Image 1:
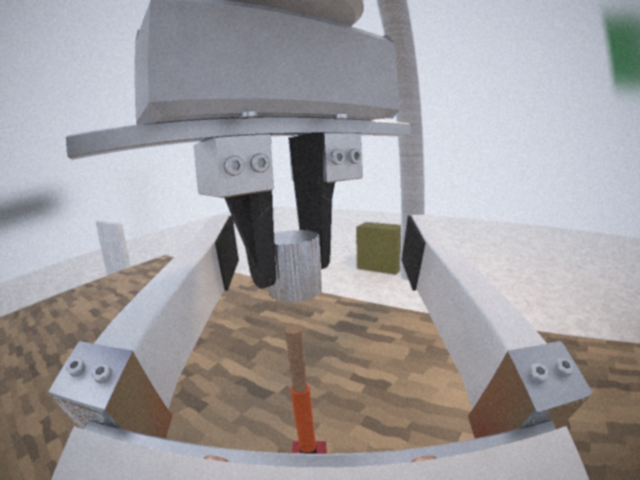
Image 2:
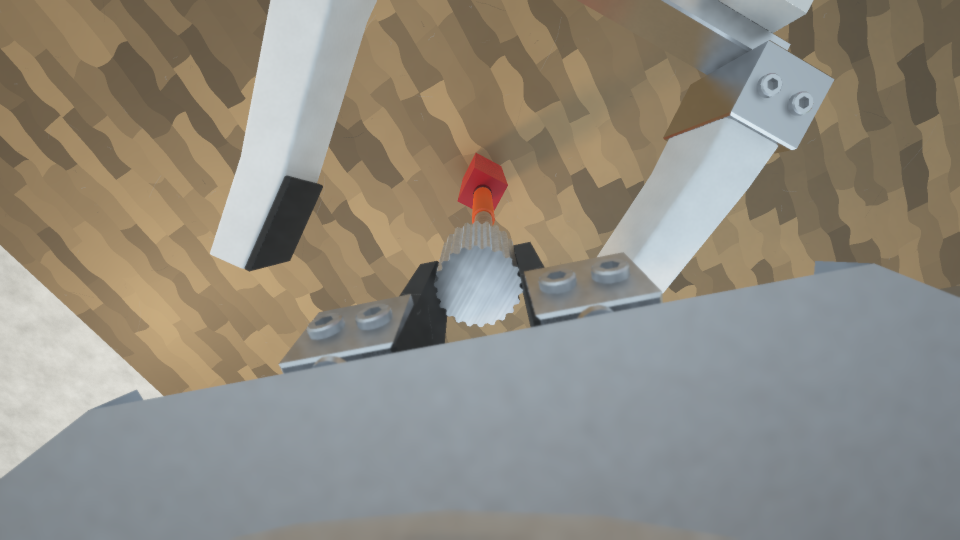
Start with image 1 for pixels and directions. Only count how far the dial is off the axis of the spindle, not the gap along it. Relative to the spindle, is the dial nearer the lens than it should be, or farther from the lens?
Nearer
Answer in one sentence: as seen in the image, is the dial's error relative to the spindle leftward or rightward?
Its error is rightward.
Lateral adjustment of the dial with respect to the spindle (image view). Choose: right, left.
Left
